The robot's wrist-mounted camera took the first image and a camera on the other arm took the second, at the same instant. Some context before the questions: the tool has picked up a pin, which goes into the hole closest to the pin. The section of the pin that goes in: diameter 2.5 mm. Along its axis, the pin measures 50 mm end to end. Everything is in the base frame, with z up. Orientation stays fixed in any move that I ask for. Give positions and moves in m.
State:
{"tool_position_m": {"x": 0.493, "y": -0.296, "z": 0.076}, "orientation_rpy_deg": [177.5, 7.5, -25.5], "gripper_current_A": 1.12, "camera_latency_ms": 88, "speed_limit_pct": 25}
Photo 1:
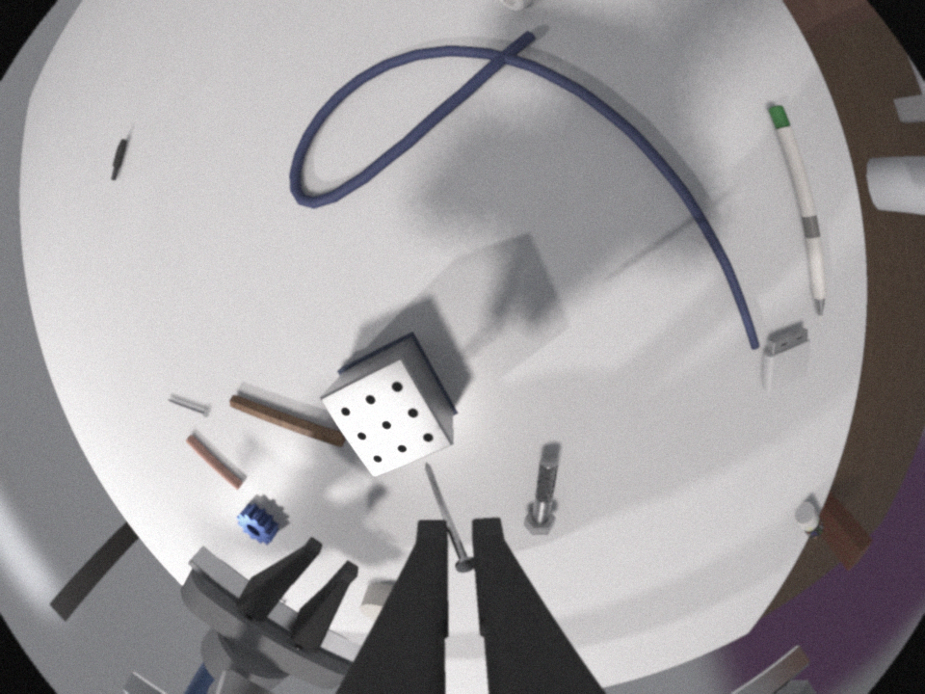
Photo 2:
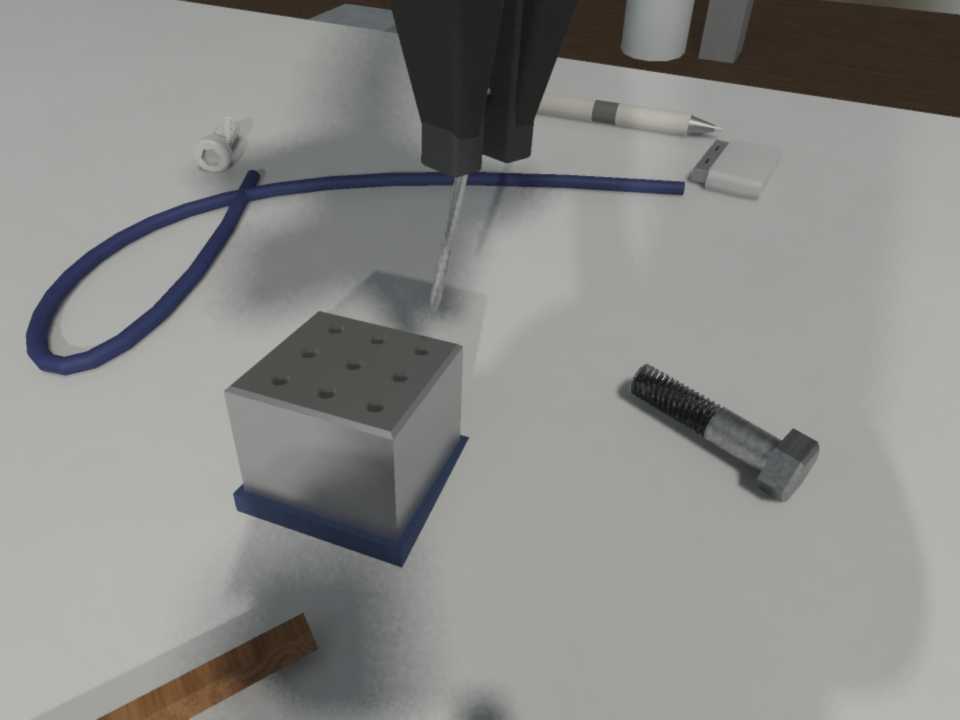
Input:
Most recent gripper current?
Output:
1.12 A

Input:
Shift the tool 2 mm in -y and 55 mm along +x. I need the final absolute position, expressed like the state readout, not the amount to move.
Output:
{"x": 0.548, "y": -0.298, "z": 0.076}
